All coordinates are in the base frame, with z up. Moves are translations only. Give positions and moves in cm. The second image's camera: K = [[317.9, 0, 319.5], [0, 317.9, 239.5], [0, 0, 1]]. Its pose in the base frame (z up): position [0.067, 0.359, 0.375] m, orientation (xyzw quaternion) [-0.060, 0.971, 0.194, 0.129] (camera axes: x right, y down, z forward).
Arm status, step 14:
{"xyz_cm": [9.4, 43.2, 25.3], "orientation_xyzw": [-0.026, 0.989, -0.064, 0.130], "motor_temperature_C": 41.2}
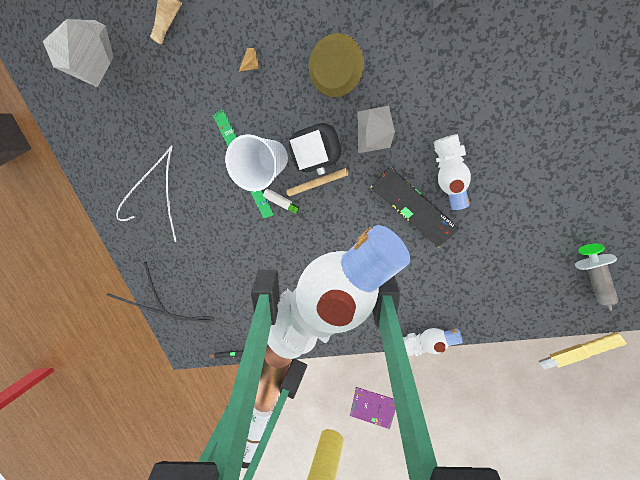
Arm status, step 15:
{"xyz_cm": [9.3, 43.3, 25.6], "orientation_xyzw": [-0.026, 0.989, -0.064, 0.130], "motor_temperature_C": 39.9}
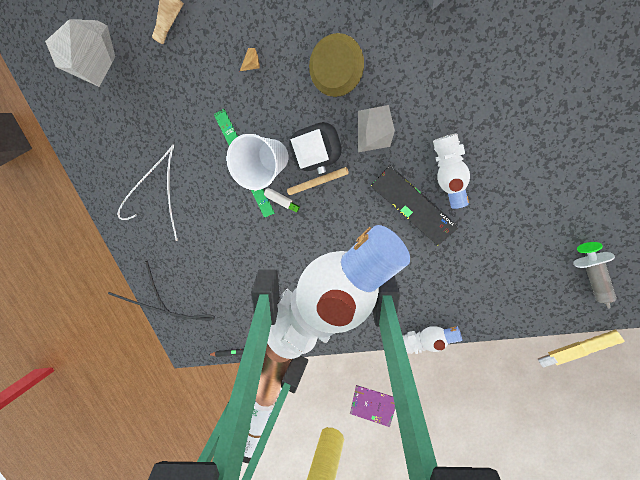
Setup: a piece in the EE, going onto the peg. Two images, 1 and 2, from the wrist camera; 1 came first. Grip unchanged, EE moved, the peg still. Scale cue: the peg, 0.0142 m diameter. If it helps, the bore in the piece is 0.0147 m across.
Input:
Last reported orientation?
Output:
[-0.026, 0.989, -0.064, 0.130]
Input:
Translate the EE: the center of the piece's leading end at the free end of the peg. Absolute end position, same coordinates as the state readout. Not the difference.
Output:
[9.8, 44.7, 25.2]
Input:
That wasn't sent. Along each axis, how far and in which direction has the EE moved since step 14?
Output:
[-0.1, 0.1, 0.3]
